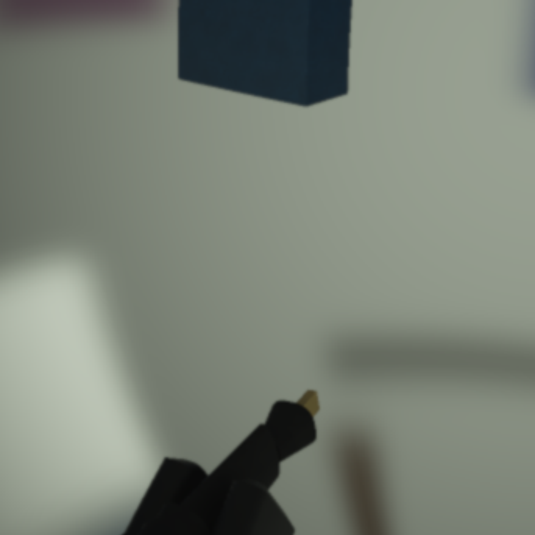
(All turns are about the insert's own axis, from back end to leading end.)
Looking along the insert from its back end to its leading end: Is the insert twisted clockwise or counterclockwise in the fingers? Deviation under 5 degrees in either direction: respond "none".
none
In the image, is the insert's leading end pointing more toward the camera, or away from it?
Away
